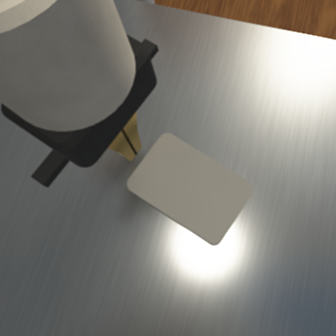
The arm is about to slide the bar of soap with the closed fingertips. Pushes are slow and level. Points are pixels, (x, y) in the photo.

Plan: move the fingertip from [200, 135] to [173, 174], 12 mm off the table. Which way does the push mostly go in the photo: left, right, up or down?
down

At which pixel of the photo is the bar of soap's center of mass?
[190, 189]

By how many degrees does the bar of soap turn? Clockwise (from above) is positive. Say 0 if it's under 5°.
-25
